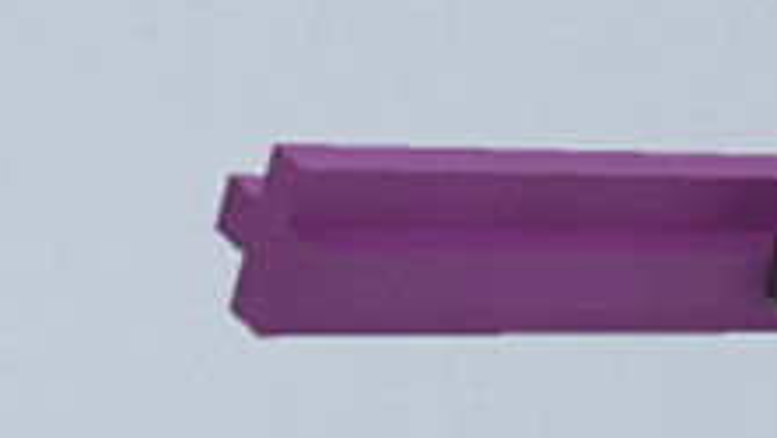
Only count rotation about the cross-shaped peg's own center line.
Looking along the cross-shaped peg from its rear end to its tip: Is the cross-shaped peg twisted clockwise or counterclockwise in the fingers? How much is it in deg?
10 degrees counterclockwise

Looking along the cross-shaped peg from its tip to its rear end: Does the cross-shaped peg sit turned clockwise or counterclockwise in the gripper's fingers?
clockwise

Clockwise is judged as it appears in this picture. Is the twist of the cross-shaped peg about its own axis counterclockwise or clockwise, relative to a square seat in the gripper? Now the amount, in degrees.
10 degrees clockwise
